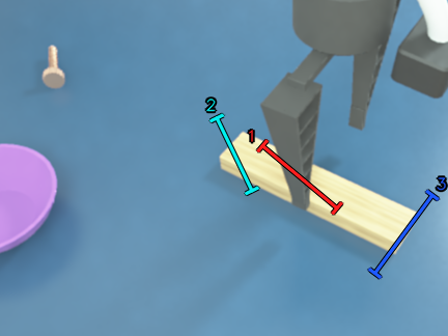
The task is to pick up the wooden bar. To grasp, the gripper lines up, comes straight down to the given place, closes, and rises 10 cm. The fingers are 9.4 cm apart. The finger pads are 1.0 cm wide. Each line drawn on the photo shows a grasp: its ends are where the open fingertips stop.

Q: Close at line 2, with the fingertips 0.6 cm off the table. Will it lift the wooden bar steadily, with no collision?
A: No
